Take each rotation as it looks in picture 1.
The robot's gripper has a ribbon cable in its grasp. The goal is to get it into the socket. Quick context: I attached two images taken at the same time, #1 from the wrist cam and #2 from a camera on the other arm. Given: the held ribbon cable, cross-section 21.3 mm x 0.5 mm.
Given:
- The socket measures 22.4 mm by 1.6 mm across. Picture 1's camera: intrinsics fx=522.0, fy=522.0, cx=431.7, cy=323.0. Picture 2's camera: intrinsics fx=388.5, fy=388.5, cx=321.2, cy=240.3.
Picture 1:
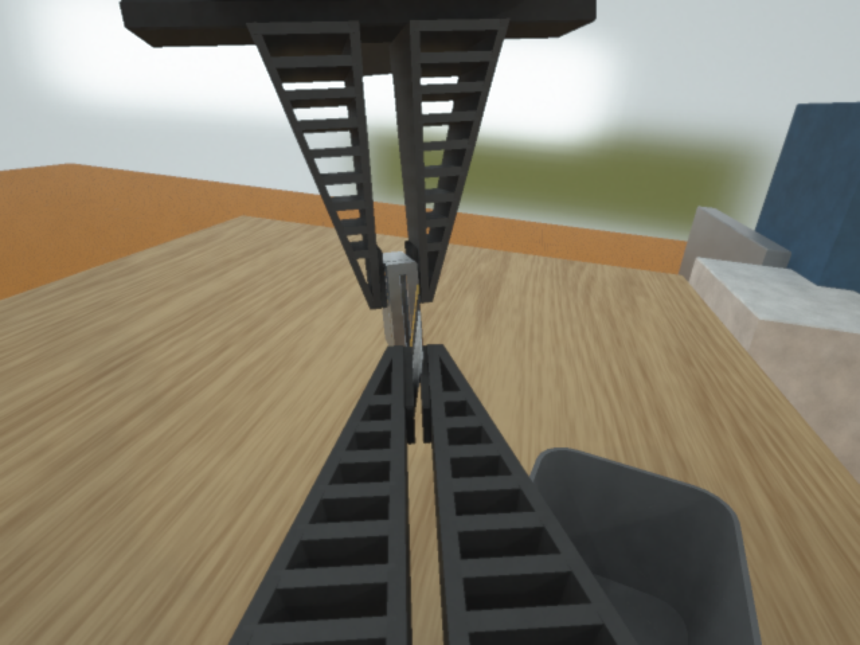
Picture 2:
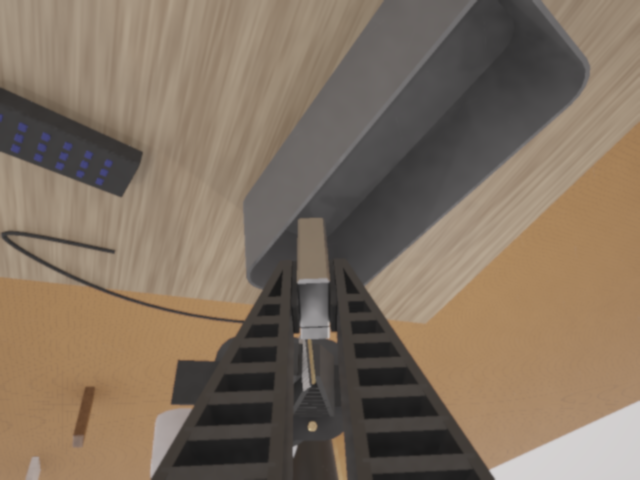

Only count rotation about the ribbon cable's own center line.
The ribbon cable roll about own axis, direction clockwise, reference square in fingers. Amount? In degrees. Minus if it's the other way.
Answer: 6.8
